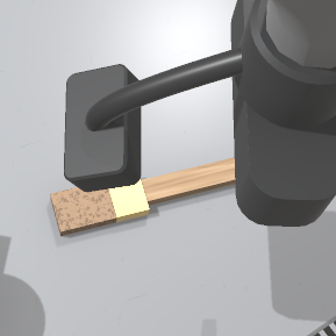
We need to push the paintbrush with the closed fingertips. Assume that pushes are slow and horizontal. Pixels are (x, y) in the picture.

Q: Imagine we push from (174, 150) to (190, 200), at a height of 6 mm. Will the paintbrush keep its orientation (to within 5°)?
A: No.
